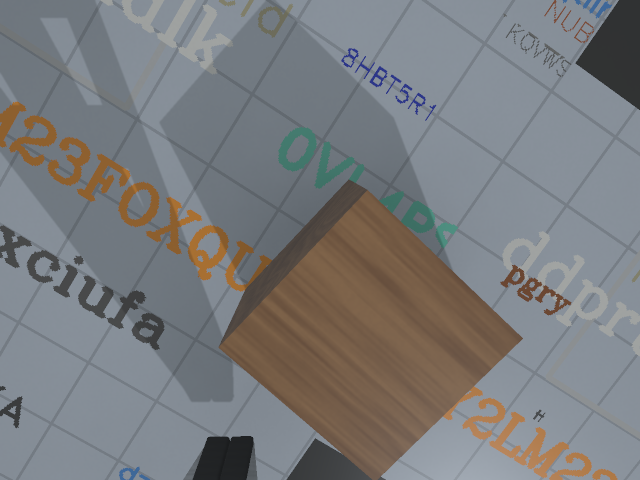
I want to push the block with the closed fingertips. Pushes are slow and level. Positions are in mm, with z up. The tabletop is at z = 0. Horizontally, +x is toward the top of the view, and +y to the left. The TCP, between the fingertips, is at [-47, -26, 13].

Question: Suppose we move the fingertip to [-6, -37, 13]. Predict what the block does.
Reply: It slides, and turns clockwise by about 35° (seen from above).
